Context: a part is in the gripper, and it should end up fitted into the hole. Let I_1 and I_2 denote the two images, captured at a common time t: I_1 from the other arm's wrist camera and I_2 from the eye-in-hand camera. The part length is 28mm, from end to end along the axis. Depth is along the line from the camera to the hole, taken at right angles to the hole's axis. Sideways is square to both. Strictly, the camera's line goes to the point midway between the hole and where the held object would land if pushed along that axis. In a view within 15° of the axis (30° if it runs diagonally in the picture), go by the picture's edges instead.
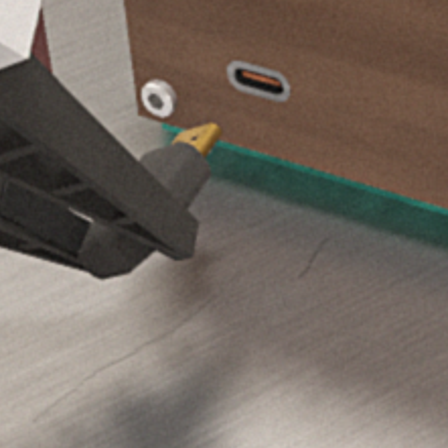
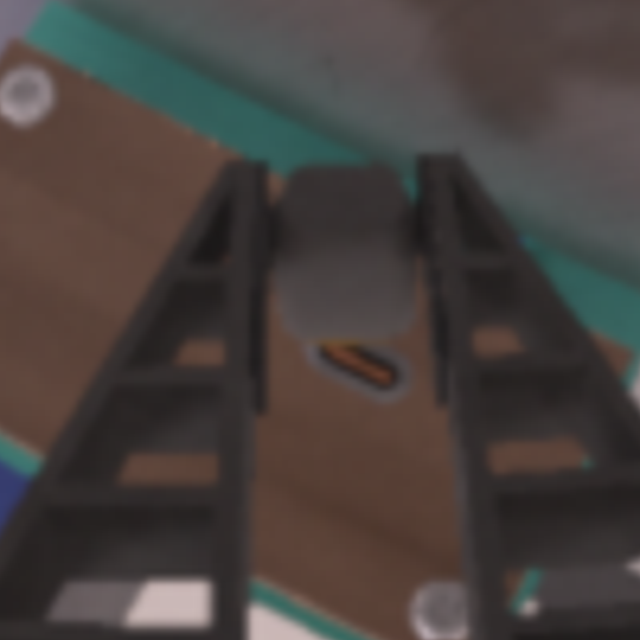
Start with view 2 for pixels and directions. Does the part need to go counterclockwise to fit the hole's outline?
No
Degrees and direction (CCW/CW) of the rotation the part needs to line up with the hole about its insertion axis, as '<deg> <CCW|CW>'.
30 CW
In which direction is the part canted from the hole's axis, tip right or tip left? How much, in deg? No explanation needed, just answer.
right, 2 deg
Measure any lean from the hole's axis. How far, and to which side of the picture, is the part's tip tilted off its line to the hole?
2° to the right
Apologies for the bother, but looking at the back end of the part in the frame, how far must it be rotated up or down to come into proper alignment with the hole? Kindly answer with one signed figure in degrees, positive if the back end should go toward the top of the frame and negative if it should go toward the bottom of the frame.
-8°
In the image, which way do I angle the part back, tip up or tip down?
Tip up
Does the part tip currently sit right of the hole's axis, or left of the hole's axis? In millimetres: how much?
left, 1.3 mm
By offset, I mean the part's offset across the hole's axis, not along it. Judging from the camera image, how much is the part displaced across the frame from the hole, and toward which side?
1.3 mm toward the left
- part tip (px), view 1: (200, 133)
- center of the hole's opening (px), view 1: (258, 81)
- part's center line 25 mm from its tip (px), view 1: (115, 248)
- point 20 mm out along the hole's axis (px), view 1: (185, 147)
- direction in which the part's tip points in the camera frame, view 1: [0.37, -0.67, 0.64]
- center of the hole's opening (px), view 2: (359, 362)
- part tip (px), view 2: (348, 331)
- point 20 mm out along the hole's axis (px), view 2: (364, 319)
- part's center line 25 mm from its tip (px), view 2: (344, 213)
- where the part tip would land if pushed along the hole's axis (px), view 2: (345, 367)
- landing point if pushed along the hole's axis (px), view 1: (263, 76)
